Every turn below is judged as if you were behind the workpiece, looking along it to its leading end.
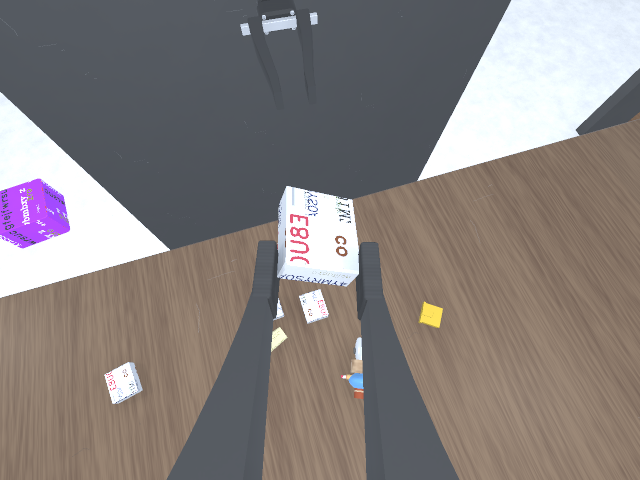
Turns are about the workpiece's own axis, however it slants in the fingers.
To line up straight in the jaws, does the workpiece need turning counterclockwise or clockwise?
Counterclockwise

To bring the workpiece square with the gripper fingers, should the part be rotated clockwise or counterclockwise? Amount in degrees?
19.5 degrees counterclockwise
